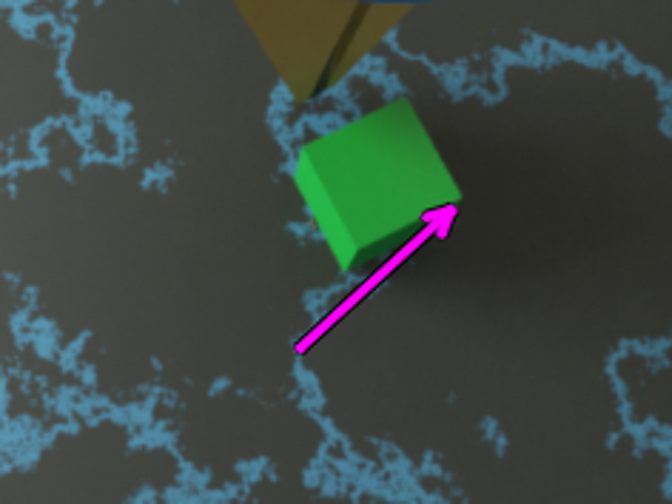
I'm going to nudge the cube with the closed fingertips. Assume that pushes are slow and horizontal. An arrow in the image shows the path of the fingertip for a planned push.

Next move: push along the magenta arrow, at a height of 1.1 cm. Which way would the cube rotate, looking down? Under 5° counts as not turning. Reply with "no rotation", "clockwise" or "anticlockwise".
anticlockwise
